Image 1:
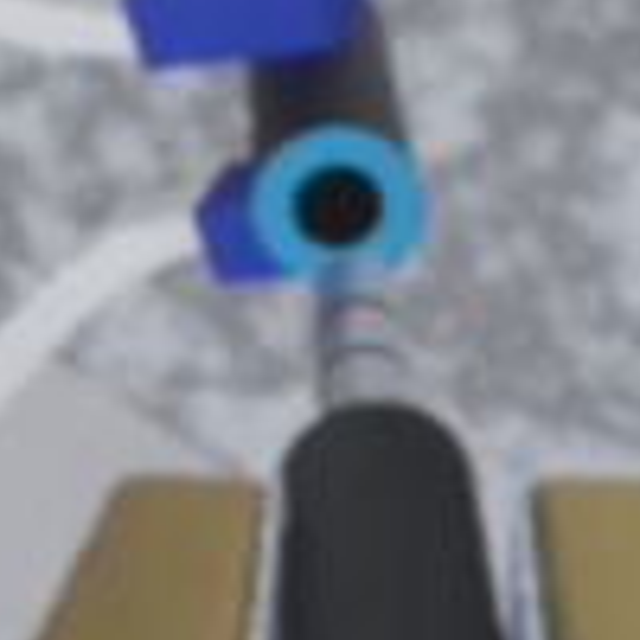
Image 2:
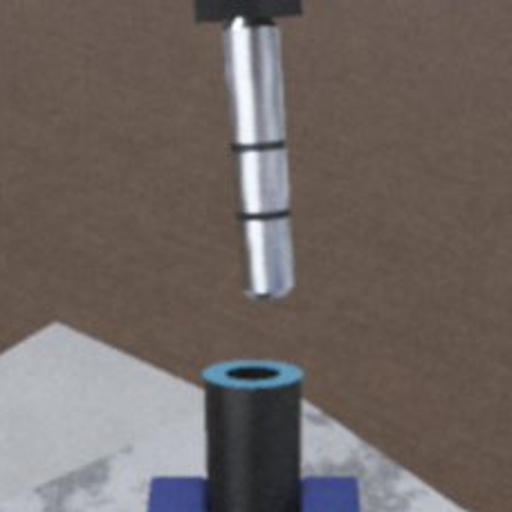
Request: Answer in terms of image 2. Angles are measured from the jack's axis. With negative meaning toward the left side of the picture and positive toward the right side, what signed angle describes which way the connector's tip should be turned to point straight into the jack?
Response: -4°
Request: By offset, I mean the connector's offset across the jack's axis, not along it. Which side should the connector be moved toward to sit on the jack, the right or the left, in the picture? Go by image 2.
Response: left
